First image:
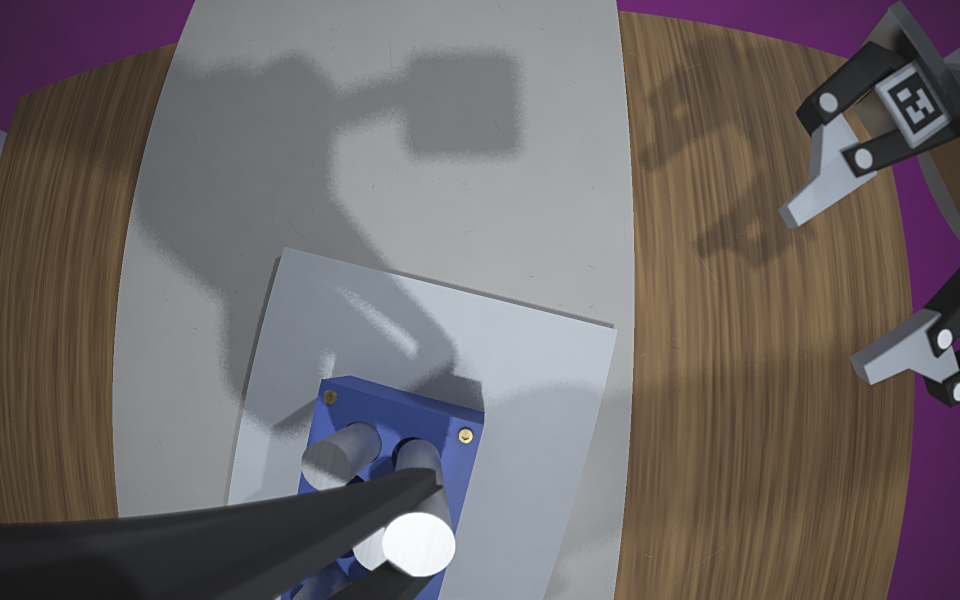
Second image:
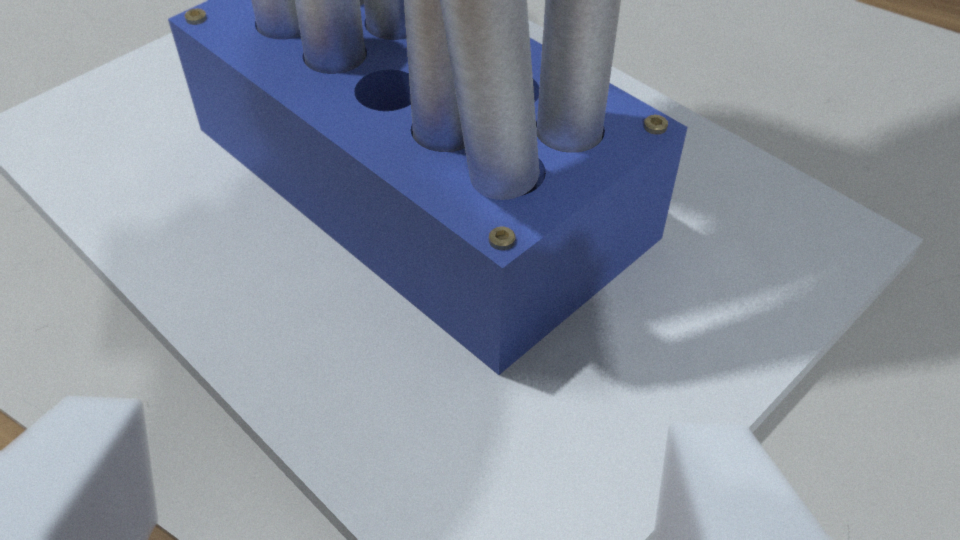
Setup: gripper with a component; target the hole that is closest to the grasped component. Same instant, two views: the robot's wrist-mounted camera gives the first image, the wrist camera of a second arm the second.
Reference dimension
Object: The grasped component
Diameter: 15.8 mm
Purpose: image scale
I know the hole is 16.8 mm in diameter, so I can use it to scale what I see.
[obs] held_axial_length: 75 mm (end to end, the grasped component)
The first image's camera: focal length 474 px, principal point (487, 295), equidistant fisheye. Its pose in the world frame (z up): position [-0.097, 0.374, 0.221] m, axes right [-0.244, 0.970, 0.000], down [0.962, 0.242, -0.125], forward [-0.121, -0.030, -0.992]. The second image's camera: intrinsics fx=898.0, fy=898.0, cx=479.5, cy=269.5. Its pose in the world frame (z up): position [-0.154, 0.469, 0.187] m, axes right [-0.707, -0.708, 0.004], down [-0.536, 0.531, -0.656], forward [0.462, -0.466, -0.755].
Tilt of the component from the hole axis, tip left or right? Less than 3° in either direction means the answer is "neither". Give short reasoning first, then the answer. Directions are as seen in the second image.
Tip at (504, 172)
30 mm back along its center line: (492, 72)
If it were straight, that would be at (508, 62)
The difference has a component of 15.3 px left
At about 5.01 px/mm, that's 15.3 / 5.01 = 3.1 mm
Its back end leans asin(3.1 / 30) = 6° that way, so its tip points right
Answer: Right
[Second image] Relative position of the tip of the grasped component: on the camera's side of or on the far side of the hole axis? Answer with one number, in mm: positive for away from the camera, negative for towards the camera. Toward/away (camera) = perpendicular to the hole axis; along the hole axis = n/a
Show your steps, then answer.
The second image: tip at (504, 172), hole at (509, 171)
The first image: tip at (418, 459), hole at (413, 458)
Let g be the gap along the axis, d the offset away from the second image's camera, and s the offset to the right in the second image
s ≈ -1.0 mm
In the second image it looks -0.4 mm out along the axis: 0.74 g + 0.68 d = -0.4
In the first image it looks -0.9 mm out along the axis: 0.27 g + 0.86 d - 0.43 s = -0.9
Solving: g = 1.2 mm, d = -1.9 mm
Answer: -1.9
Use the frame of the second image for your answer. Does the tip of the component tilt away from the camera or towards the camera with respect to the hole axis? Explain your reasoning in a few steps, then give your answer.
Tip at (504, 172)
30 mm back along its center line: (492, 72)
If it were straight, that would be at (508, 62)
The difference has a component of 9.5 px towards the camera
At about 3.04 px/mm, that's 9.5 / 3.04 = 3.1 mm
Its back end leans asin(3.1 / 30) = 6° that way, so its tip points away from the camera
Answer: Away
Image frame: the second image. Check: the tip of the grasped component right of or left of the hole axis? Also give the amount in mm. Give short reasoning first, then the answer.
Tip at (504, 172), hole at (509, 171)
Gap along the axis ≈ 1.3 mm
Pushed straight in, it lands at (504, 176)
Its miss has a component of 4.5 px left
Scale that way ≈ 4.4 px/mm
Offset = 4.5 / 4.4 = 1.0 mm
Answer: Left, 1.0 mm
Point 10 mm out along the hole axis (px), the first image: (409, 464)
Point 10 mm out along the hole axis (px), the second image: (510, 137)
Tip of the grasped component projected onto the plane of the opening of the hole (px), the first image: (419, 459)
